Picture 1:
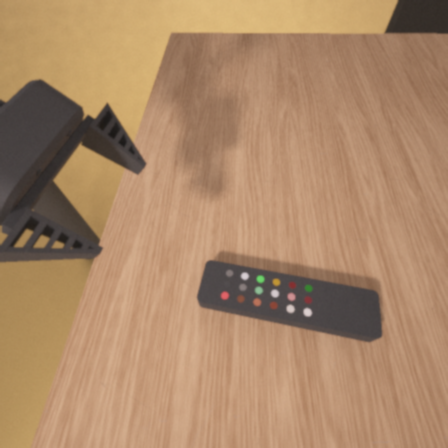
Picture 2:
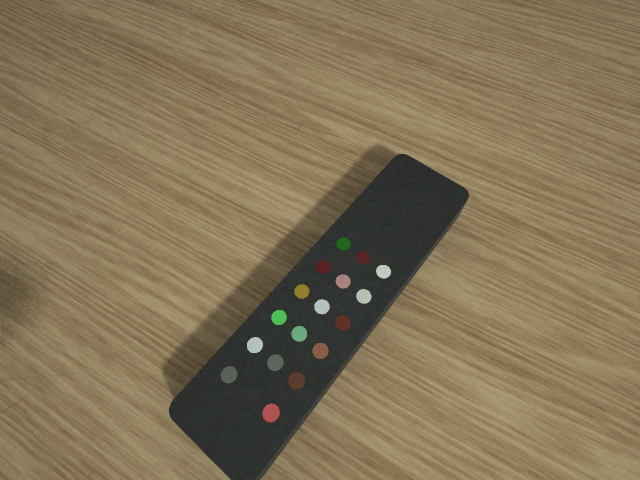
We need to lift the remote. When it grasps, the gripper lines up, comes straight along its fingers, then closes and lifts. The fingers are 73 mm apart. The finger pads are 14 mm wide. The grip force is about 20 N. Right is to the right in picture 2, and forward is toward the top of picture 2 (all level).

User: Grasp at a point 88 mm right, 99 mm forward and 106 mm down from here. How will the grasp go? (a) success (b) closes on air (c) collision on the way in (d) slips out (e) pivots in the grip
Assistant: a
